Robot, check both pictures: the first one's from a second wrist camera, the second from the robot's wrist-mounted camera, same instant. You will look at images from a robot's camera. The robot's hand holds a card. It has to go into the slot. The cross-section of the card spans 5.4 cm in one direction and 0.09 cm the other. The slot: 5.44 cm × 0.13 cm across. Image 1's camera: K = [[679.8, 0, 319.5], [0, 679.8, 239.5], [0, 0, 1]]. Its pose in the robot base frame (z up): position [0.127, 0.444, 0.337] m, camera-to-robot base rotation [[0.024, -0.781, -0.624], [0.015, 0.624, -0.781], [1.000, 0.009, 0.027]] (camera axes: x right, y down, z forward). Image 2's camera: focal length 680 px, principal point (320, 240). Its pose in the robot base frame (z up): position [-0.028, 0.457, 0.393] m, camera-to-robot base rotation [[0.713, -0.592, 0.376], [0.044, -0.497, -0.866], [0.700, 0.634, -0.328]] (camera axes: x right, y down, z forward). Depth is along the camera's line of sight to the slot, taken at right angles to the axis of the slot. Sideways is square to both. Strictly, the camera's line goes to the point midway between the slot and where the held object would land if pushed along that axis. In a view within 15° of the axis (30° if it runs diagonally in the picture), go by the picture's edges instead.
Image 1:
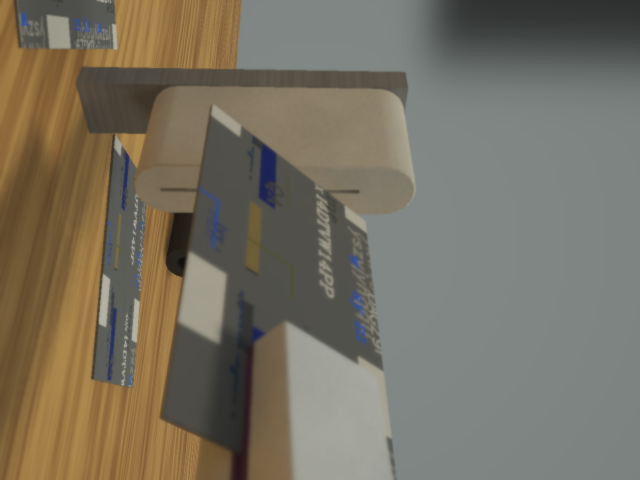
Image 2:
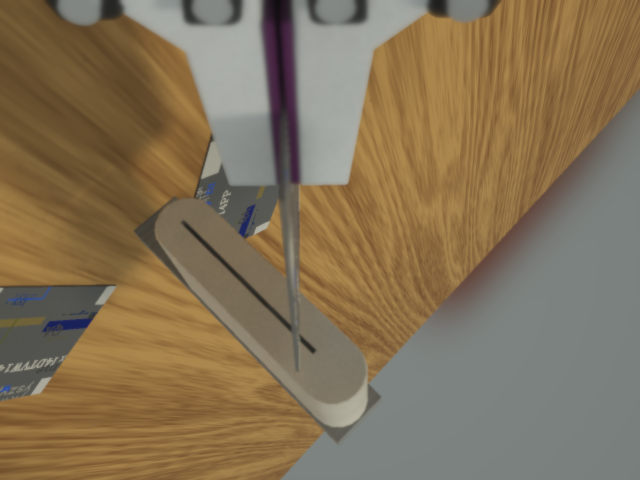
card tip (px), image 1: (293, 167)
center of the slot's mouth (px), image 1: (260, 190)
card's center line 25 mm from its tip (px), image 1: (294, 232)
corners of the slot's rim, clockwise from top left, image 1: (163, 187), (356, 190), (355, 193), (164, 191)
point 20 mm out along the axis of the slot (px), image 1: (256, 244)
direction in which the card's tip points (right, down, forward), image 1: [-0.03, -0.68, 0.73]
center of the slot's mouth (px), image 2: (245, 283)
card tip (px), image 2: (297, 272)
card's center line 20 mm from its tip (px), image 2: (295, 239)
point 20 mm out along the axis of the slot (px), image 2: (231, 255)
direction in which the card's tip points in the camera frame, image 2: [-0.01, 0.44, 0.90]
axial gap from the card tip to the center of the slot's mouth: 3 mm
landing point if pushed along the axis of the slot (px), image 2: (298, 277)
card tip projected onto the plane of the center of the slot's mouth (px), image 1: (294, 159)

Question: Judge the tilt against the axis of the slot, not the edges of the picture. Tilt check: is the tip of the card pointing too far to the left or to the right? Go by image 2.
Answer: left

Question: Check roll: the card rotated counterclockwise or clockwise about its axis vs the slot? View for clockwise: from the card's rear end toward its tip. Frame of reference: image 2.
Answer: clockwise

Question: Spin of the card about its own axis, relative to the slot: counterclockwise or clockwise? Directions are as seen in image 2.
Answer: clockwise

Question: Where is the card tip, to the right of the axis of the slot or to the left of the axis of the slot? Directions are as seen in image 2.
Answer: right

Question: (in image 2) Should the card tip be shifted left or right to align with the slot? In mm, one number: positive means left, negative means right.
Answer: +14

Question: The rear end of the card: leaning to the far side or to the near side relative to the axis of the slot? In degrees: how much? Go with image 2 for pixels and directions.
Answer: 1.0 degrees to the far side

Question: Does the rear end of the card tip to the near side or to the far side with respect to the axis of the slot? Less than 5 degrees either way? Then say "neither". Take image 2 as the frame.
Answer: neither

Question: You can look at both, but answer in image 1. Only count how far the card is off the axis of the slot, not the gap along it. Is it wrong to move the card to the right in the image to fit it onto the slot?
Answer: Yes
